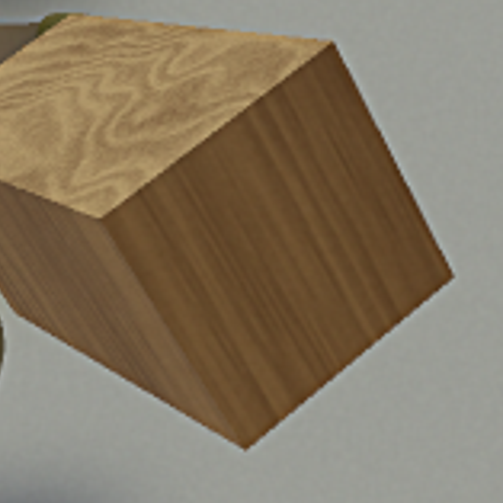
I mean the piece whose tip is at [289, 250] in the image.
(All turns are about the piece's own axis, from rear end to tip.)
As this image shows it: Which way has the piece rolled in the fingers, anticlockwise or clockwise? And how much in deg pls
anticlockwise, 31.0 deg

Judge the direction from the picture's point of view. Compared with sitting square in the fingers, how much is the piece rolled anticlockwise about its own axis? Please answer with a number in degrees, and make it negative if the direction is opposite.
+31.0

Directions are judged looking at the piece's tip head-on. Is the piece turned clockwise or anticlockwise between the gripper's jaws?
anticlockwise

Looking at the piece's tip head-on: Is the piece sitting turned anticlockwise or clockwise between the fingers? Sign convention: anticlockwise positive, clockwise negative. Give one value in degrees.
+31.0
